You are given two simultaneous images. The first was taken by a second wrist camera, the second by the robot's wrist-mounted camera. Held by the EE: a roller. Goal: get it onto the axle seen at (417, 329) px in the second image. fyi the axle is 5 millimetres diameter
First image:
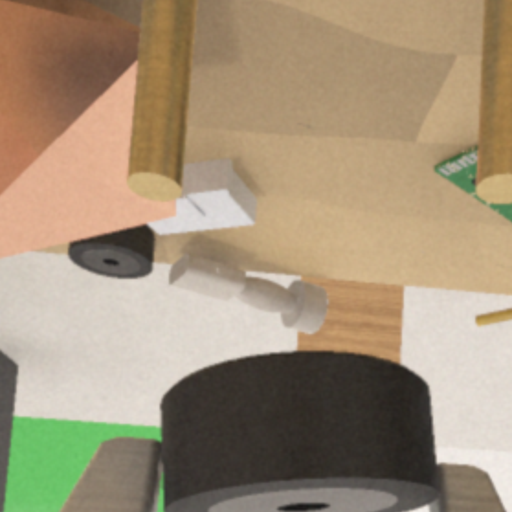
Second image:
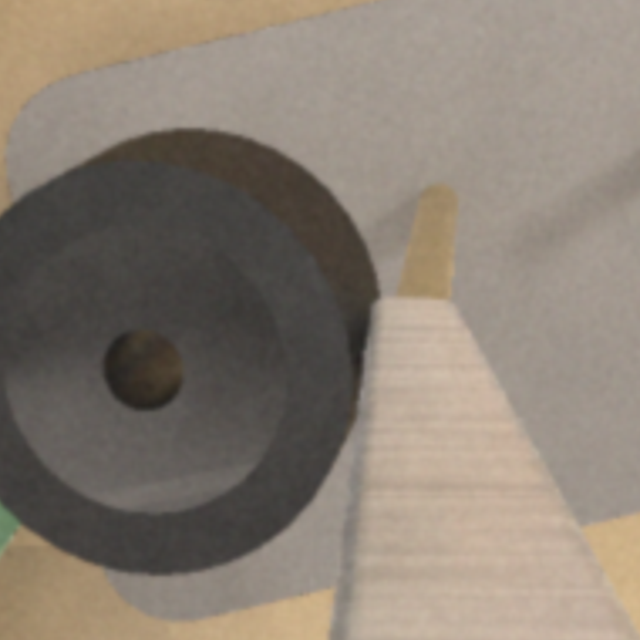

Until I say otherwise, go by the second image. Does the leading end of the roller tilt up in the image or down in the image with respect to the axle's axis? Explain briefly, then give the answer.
Leading end at [200, 311]
10 mm back along its center line: [150, 362]
If it were straight, that would be at [168, 351]
The difference has a component of 11.8 px down in the image
At about 15.53 px/mm, that's 11.8 / 15.53 = 0.8 mm
Its rear end leans asin(0.8 / 10) = 5° that way, so its leading end points up in the image
=> up

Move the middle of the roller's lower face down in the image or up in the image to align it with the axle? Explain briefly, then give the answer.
Leading end at [200, 311], axle at [417, 329]
Gap along the axis ≈ 17.2 mm
Pushed straight on, it lands at [241, 259]
Its miss has a component of 69.6 px up in the image
Scale that way ≈ 11.87 px/mm
Offset = 69.6 / 11.87 = 5.9 mm
=> down

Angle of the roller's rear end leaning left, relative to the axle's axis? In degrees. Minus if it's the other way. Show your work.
Leading end at [200, 311]
10 mm back along its center line: [150, 362]
If it were straight, that would be at [168, 351]
The difference has a component of 18.2 px left
At about 15.5 px/mm, that's 18.2 / 15.5 = 1.2 mm
Its rear end leans asin(1.2 / 10) = 7° that way, so its leading end points right
=> 7
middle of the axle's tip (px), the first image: [154, 187]
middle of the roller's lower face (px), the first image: [296, 397]
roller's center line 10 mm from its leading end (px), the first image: [302, 494]
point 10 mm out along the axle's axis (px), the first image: [145, 290]
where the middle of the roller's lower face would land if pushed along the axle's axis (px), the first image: [306, 235]
